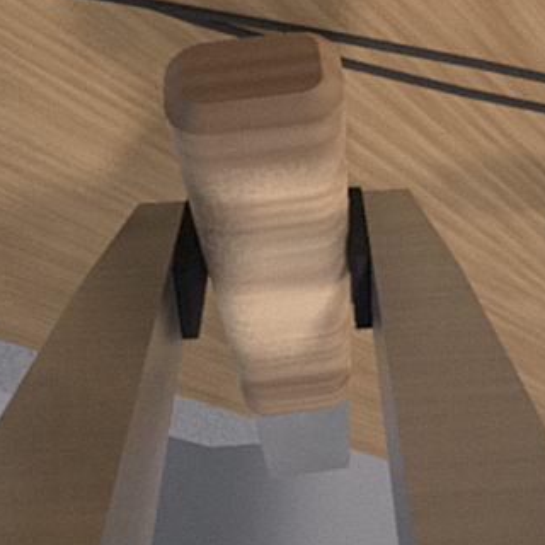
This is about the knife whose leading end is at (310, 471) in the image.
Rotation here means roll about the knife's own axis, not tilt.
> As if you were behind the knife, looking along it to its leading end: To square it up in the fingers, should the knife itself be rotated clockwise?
Yes
